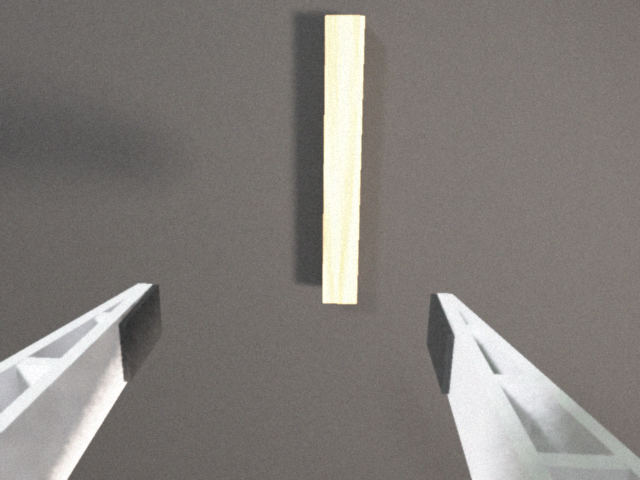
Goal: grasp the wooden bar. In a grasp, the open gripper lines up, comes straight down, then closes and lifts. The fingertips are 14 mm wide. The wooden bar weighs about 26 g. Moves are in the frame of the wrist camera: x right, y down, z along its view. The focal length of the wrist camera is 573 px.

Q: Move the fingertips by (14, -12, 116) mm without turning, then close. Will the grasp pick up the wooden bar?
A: No

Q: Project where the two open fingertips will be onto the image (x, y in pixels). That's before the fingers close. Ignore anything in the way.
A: (263, 252) and (411, 257)

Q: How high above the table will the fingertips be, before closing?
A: 28 mm
